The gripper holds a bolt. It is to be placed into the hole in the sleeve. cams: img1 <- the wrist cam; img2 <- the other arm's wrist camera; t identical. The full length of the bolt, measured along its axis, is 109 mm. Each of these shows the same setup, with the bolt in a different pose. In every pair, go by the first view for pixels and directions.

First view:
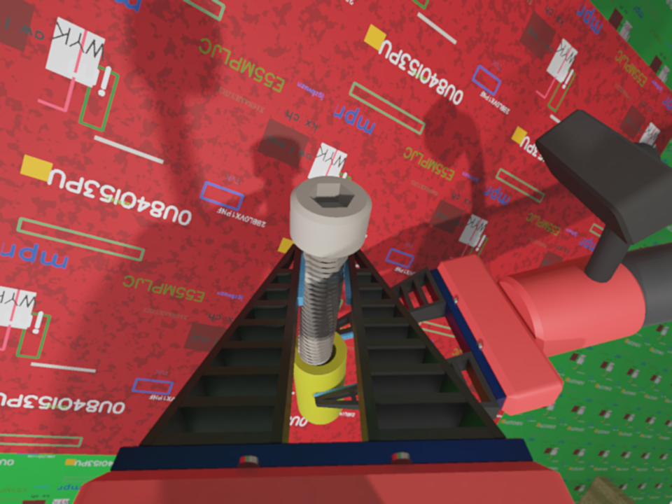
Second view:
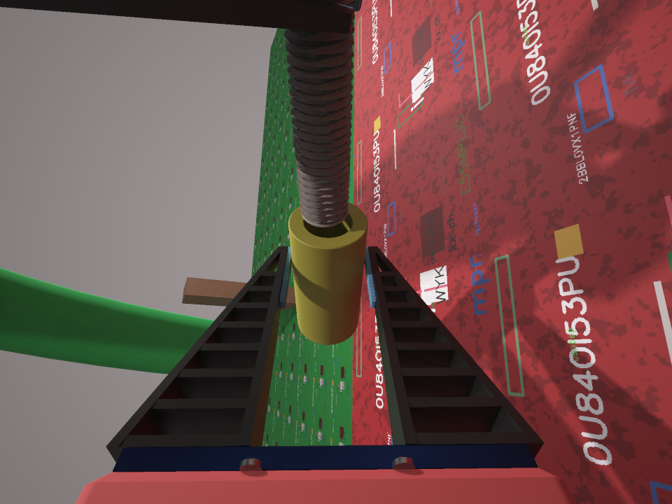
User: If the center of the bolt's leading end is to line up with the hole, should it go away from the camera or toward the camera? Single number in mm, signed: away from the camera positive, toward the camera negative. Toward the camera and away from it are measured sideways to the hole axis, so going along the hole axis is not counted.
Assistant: 1.8
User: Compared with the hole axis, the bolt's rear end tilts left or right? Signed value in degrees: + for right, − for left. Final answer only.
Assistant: 5

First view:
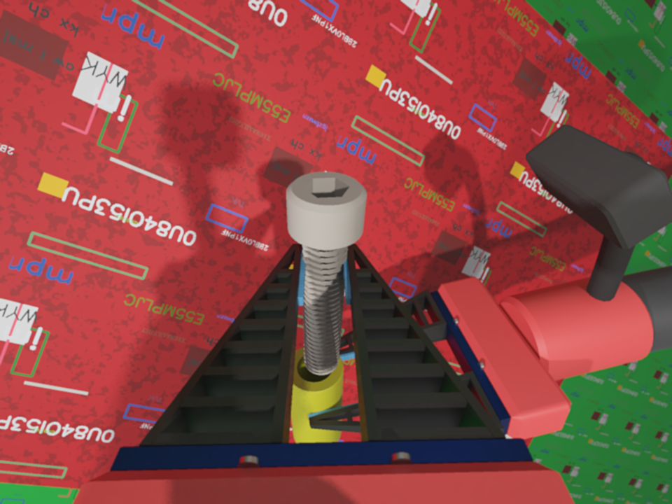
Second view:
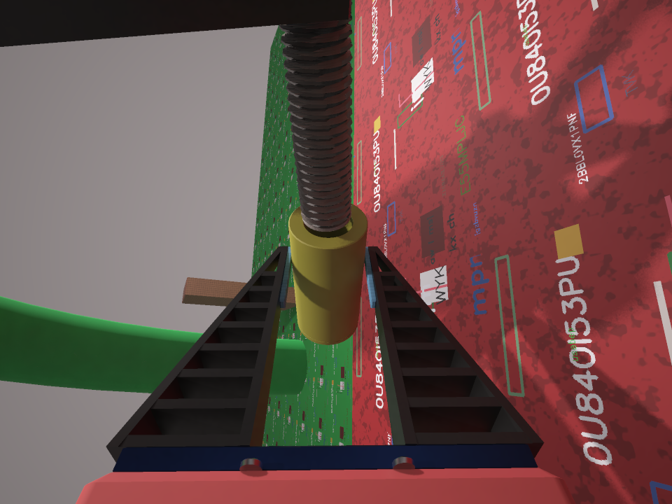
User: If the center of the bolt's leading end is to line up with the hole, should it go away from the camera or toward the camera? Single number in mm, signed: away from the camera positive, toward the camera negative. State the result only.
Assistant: 0.3
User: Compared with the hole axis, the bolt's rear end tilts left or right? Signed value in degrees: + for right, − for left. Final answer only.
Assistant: 2

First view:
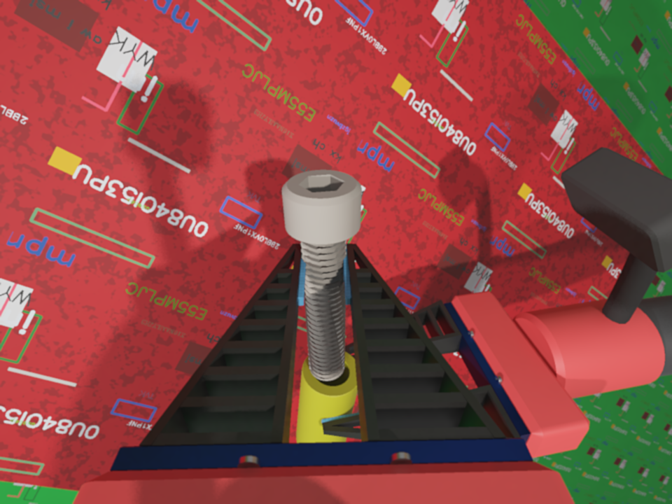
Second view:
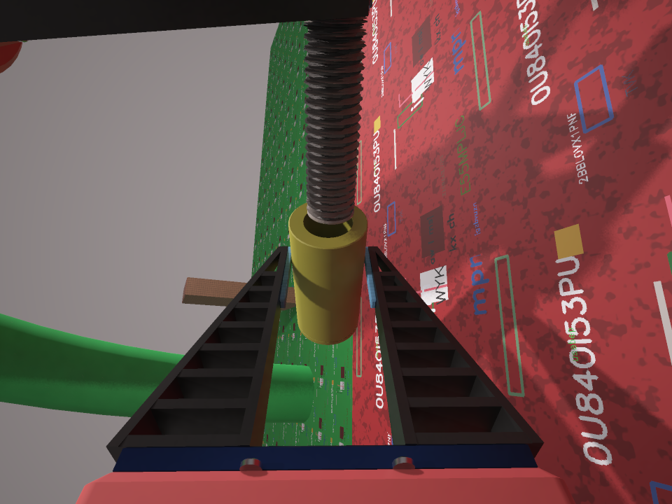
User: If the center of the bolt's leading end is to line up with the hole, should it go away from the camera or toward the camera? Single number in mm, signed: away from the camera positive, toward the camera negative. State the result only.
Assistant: -0.2
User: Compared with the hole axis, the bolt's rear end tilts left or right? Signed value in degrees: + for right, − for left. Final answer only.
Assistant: -6

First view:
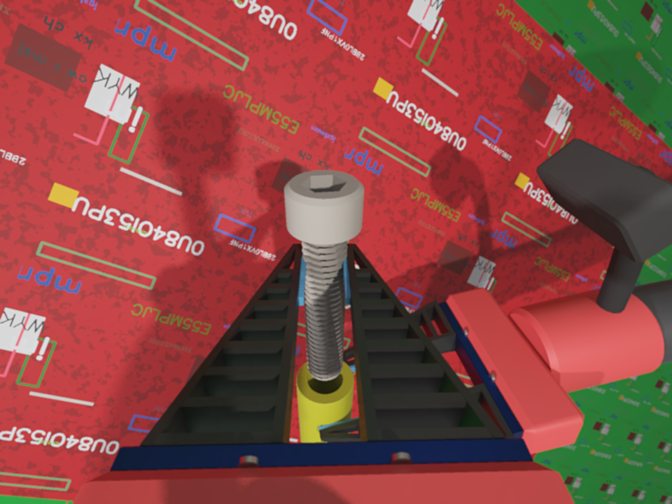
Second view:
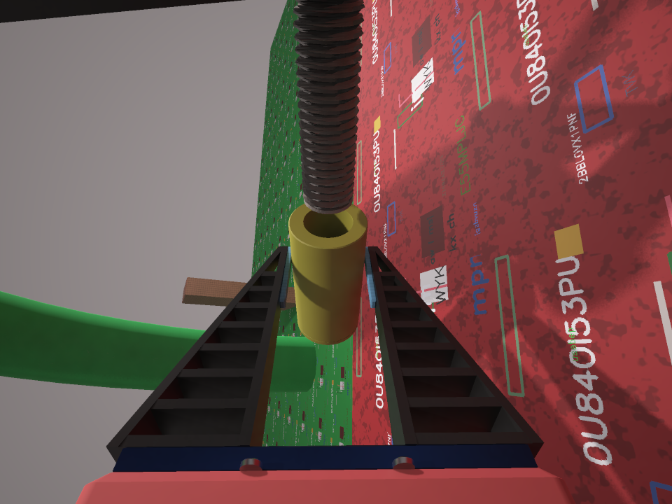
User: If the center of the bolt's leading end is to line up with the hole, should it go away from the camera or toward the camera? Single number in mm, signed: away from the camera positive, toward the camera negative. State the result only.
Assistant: 0.0
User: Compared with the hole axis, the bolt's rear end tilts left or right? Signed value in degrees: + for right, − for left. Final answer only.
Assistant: 0

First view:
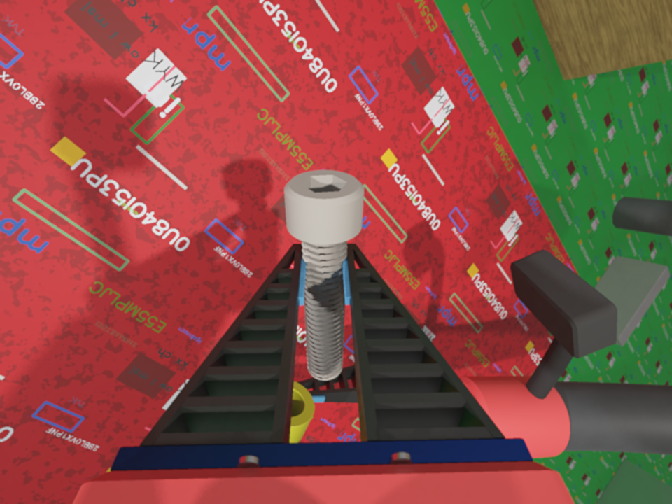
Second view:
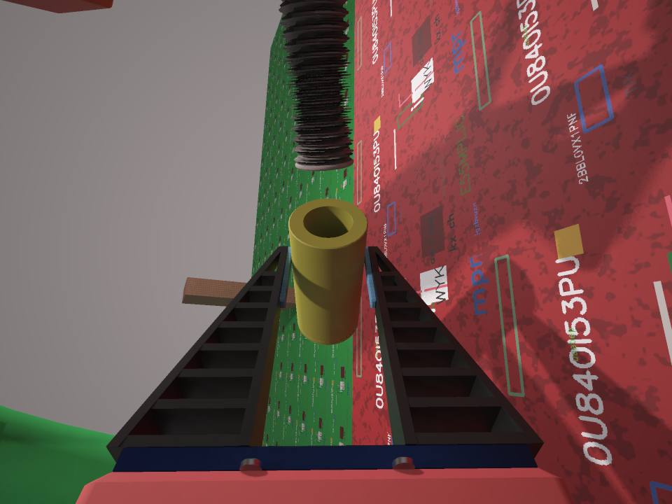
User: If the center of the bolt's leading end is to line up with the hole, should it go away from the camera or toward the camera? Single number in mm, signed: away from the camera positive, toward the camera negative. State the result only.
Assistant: -3.7
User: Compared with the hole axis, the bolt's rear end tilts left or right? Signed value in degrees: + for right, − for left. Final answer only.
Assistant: -17

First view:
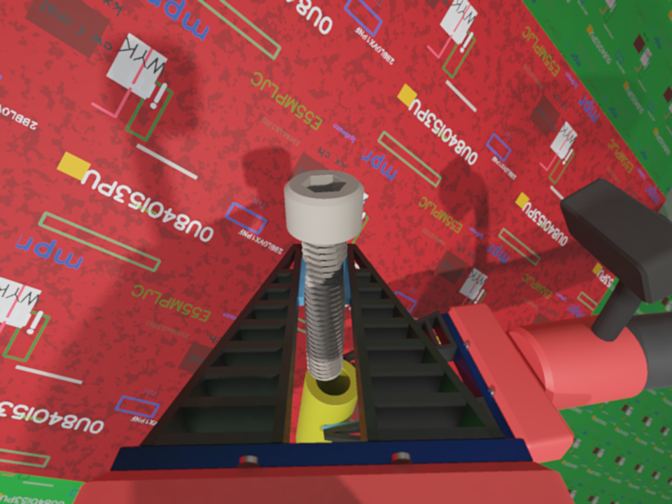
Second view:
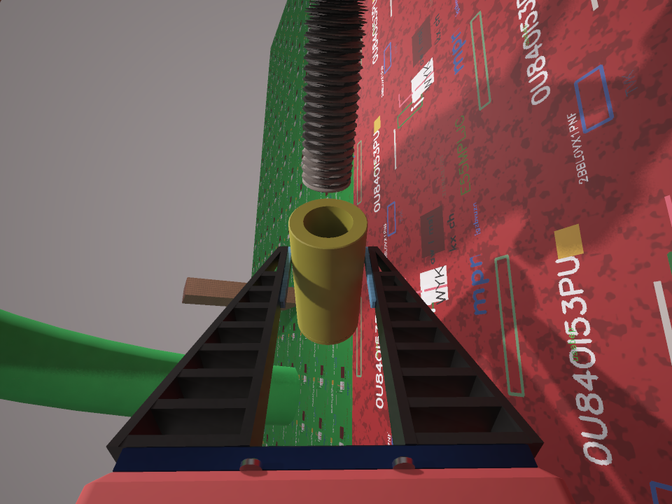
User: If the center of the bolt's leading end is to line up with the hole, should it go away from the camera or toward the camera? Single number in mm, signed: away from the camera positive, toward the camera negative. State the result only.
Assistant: 2.9
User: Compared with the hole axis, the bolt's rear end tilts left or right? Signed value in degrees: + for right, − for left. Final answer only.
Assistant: -8
